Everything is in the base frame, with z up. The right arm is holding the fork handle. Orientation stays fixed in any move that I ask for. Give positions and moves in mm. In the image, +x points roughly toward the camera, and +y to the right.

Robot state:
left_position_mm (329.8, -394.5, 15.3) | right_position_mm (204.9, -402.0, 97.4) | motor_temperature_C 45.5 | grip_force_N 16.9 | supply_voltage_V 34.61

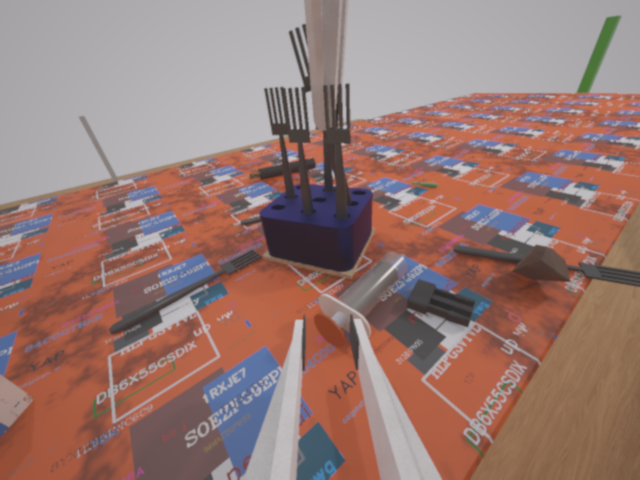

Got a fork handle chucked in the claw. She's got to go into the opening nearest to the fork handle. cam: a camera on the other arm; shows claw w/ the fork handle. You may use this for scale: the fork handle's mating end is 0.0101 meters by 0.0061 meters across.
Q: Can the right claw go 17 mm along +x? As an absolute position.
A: (221.9, -402.0, 97.4)
